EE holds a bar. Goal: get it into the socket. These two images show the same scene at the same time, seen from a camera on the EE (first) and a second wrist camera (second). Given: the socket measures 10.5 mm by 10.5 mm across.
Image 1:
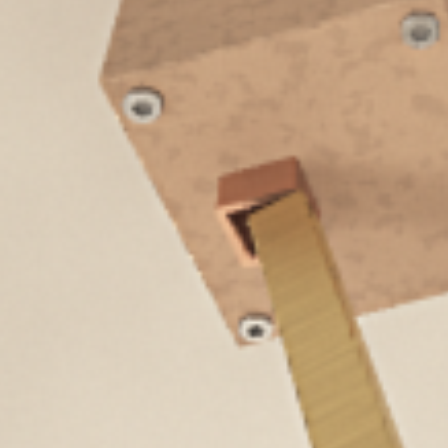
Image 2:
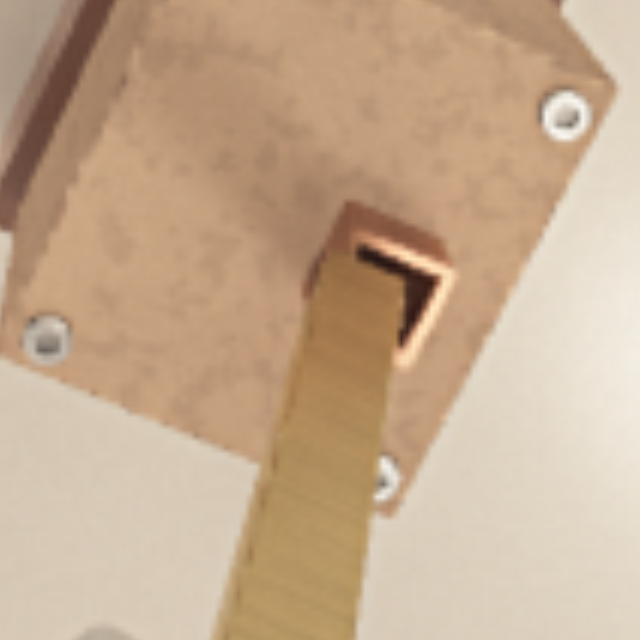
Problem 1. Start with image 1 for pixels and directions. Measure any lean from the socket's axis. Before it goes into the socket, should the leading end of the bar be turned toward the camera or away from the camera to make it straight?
toward
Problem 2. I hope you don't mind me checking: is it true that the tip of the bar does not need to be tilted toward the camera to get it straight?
No
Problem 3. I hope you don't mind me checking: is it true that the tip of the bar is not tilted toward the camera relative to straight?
Yes
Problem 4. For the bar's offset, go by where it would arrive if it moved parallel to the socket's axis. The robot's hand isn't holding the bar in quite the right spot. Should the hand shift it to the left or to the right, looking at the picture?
It should shift it to the left.
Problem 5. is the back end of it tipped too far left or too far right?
right
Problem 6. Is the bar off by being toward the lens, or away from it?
Toward the lens, 2.2 mm.
